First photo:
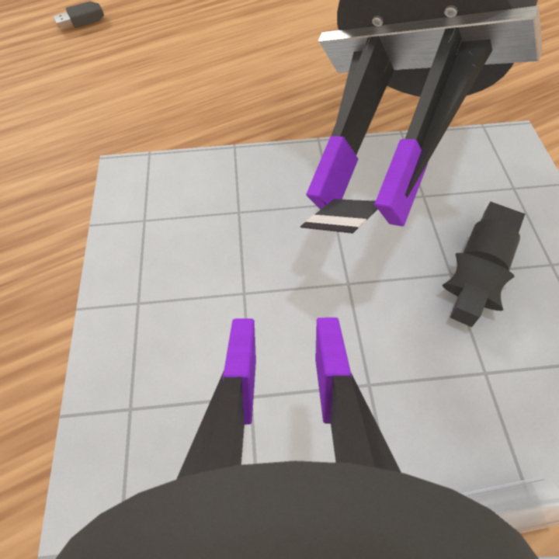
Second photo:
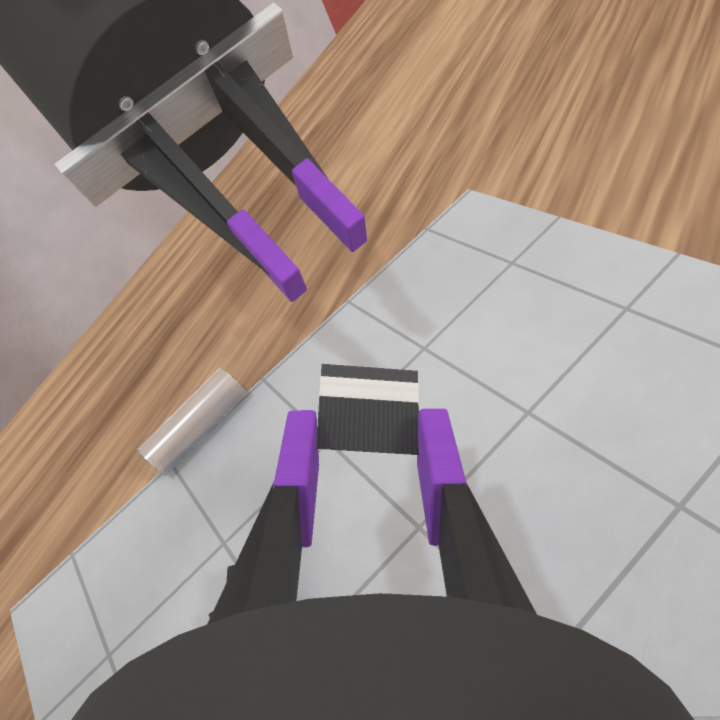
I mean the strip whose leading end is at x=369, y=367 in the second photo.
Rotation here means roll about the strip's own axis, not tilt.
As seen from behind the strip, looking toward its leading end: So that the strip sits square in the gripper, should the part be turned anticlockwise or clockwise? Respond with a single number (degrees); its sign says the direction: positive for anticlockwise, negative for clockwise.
+6
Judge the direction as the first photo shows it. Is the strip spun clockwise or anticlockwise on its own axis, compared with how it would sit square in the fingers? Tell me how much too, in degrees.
6° anticlockwise
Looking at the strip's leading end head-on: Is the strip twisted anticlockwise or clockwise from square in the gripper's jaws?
anticlockwise
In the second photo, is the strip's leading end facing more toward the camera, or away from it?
away
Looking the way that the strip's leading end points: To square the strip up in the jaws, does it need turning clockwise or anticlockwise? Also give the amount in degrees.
6° anticlockwise
